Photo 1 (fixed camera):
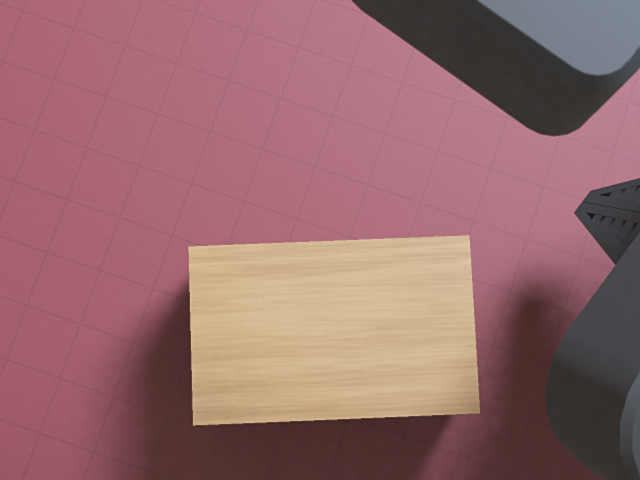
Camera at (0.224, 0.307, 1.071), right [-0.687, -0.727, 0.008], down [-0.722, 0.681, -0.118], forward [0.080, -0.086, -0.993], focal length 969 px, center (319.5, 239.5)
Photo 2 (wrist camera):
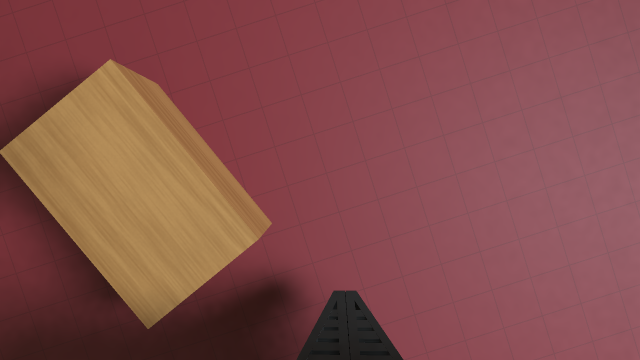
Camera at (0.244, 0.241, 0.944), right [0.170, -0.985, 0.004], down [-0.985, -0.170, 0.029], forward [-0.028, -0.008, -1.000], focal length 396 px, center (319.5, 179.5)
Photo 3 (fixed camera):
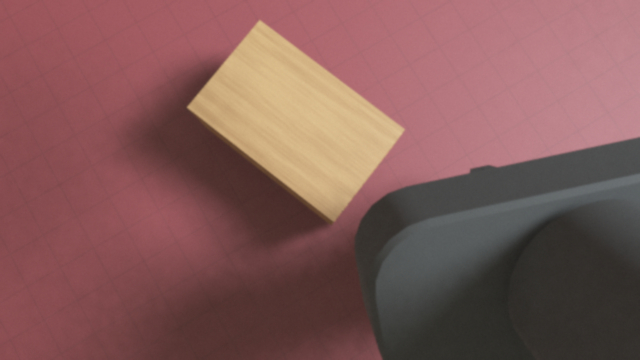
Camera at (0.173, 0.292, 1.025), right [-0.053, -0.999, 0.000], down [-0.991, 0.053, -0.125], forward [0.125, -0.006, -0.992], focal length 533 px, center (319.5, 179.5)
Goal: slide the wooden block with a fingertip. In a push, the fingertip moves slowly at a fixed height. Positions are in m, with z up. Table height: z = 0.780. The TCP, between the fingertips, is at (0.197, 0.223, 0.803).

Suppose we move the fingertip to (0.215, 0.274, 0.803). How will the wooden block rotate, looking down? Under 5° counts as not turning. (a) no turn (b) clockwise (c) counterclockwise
a

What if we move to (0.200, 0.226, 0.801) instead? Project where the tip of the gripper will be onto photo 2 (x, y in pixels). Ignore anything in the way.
(338, 293)

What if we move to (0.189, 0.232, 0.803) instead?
(315, 321)
